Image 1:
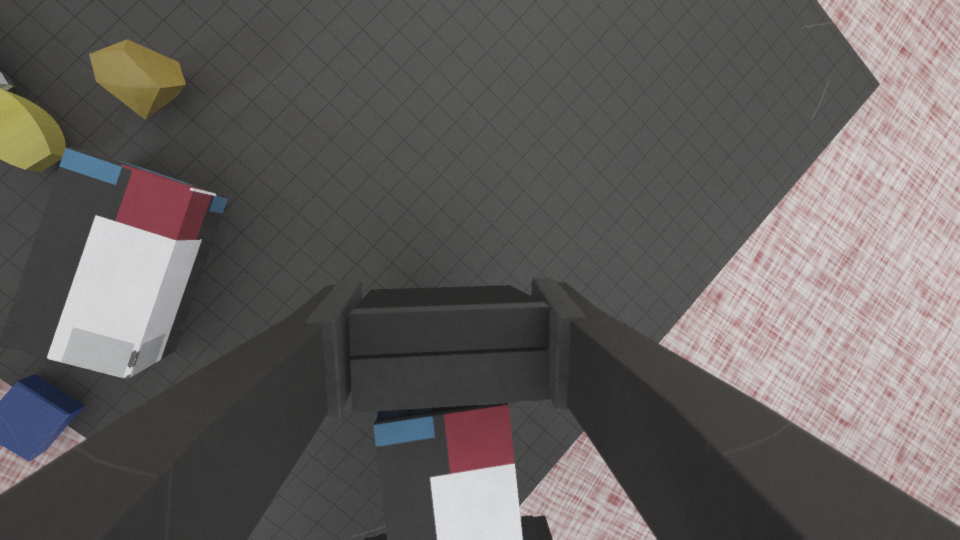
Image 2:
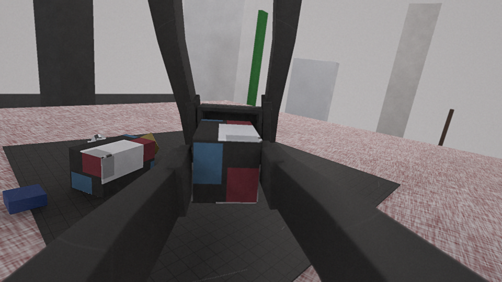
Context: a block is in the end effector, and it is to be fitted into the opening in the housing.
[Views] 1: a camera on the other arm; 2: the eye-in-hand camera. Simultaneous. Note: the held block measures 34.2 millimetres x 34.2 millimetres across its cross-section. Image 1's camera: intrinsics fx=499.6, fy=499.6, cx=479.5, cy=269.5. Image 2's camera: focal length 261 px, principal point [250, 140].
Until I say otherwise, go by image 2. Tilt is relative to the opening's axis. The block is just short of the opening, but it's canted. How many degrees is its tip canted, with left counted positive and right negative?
+5°
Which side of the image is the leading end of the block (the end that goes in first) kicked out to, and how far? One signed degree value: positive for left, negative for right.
5°
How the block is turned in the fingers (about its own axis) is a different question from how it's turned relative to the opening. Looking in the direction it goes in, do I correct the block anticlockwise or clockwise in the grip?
anticlockwise
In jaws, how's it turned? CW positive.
+5°
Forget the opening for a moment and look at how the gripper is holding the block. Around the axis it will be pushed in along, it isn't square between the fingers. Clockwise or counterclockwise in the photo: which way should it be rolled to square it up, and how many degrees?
counterclockwise, 5 degrees
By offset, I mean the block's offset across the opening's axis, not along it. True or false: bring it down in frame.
False
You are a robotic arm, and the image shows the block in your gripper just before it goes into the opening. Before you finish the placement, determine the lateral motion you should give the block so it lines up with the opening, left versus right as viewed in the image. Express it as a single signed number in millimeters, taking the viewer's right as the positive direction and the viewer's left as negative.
+3 mm
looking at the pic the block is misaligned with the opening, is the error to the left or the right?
to the left
